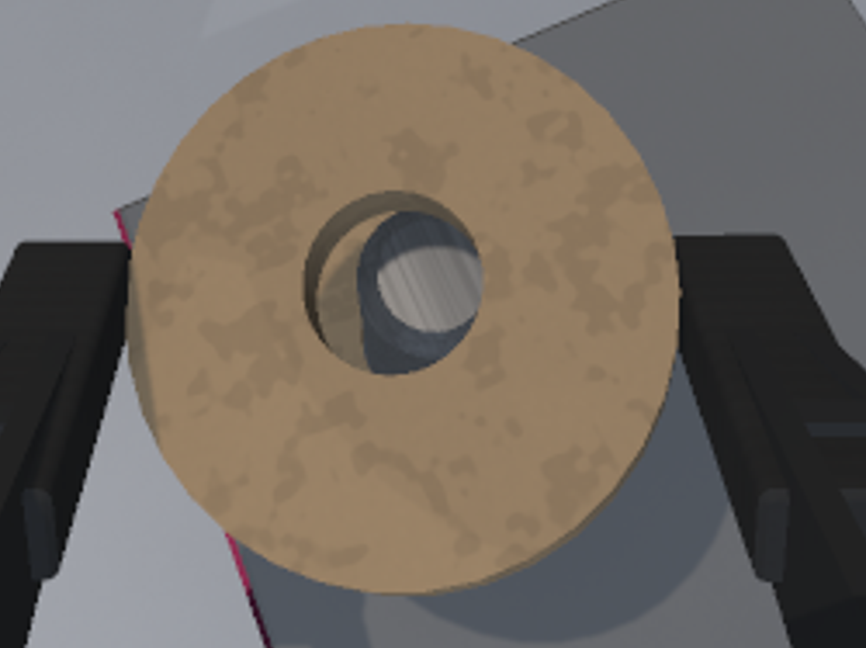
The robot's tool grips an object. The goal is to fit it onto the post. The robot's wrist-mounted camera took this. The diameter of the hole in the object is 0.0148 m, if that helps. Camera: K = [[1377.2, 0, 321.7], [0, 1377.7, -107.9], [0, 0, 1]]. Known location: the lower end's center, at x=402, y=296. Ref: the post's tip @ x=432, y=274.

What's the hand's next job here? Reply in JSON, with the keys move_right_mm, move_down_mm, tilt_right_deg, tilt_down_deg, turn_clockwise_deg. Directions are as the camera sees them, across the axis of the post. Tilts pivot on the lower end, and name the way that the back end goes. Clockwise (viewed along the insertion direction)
{"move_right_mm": 2.9, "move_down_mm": -4.2, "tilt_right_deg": 9, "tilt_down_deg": 2, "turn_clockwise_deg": 0}
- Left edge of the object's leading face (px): x=147, y=308
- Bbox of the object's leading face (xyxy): [146, 51, 676, 595]
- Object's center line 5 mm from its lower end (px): x=393, y=282
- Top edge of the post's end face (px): x=430, y=219
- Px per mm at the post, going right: 10.8
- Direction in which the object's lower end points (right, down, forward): [0.20, 0.48, 0.85]

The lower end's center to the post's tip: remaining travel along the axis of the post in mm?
Can't tell exactly when looking along the axis: probably 3 to 17 mm. A side view would help.
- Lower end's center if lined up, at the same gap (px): x=434, y=246
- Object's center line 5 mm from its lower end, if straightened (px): x=402, y=284
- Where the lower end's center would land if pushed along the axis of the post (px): x=402, y=321
